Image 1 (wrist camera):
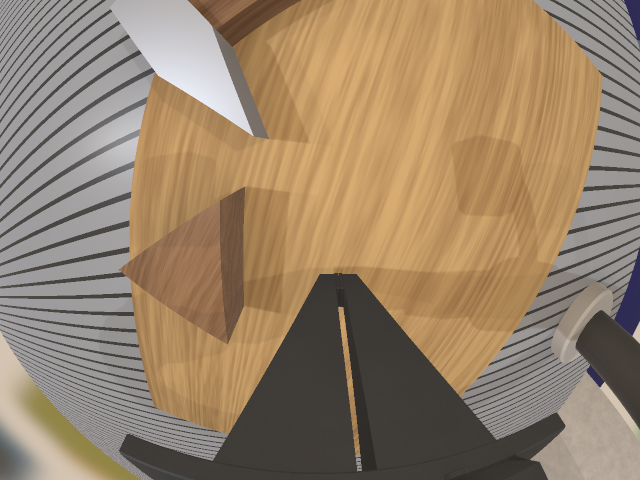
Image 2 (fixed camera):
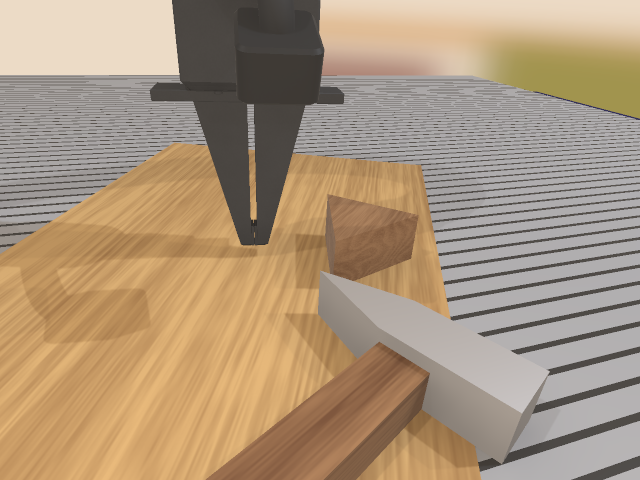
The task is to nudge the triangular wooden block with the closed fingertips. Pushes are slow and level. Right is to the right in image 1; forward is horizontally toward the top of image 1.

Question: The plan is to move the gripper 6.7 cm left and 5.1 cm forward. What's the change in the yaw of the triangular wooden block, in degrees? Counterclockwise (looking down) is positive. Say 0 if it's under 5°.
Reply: 45
